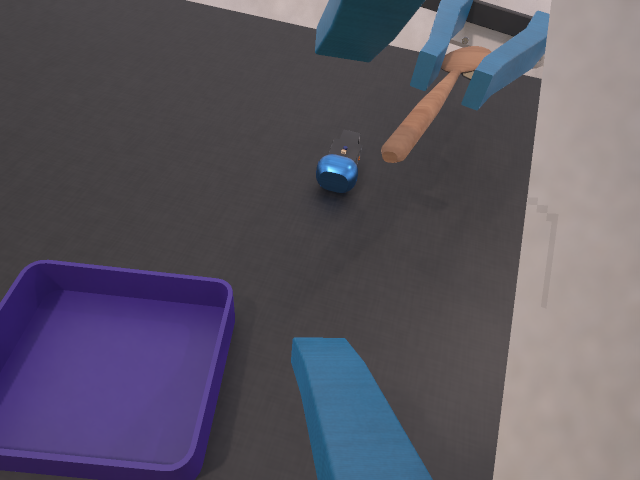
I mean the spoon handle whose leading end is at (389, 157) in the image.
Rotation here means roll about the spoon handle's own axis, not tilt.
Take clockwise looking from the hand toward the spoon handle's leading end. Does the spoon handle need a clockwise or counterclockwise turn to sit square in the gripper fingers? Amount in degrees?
Counterclockwise, 17.9°
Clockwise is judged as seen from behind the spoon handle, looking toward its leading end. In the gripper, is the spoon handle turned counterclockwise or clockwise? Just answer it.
Clockwise
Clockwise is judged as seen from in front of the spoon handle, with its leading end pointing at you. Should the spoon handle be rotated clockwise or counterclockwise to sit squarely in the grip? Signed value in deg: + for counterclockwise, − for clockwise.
-17.9
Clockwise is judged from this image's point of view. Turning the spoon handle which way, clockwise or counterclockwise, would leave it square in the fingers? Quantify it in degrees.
Clockwise, 17.9°
